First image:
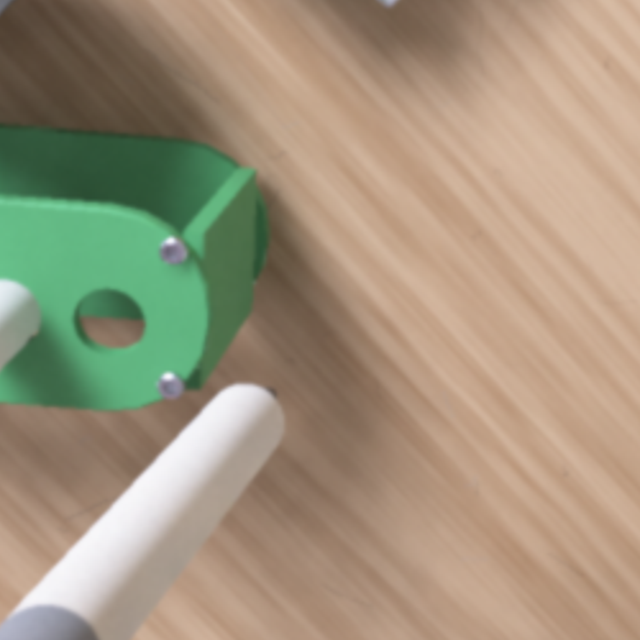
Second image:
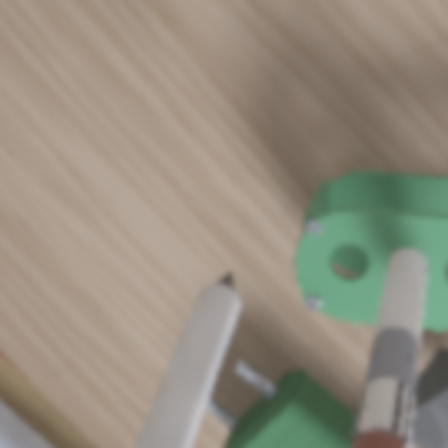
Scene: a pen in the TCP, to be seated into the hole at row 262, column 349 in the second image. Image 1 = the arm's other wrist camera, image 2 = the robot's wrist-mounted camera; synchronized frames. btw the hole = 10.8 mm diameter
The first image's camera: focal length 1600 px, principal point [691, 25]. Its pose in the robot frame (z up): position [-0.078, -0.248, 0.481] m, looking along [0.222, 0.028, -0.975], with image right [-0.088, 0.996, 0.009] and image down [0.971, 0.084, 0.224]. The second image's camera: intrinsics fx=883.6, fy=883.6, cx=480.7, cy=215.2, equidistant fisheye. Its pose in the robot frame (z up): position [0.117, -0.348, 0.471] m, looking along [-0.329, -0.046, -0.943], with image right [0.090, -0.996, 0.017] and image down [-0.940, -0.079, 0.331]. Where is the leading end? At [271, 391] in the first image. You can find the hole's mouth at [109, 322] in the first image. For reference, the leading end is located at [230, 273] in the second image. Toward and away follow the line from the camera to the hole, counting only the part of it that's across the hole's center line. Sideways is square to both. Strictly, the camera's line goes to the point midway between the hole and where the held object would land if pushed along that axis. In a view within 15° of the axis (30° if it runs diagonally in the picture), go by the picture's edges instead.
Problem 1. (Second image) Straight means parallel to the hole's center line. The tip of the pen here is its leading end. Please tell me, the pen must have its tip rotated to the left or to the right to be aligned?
To the right.

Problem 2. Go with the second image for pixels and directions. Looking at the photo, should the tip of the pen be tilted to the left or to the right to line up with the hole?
To the right.

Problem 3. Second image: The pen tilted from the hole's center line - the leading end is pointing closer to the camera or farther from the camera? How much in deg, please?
closer, 6.9 deg

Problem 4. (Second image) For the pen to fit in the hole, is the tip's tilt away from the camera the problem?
No
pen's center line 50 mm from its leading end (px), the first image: [151, 533]
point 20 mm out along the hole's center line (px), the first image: [59, 380]
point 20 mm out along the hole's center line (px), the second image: [339, 293]
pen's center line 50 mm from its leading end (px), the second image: [180, 399]
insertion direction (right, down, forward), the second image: [-0.02, -0.33, 0.94]
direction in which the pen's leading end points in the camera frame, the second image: [-0.03, -0.46, 0.89]
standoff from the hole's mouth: 0.0161 m
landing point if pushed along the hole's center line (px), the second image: [245, 249]
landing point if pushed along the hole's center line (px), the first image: [298, 344]

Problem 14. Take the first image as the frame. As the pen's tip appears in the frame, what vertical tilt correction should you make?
Tip tilted up

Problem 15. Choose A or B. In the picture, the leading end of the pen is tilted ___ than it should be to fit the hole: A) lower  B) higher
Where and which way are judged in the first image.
A
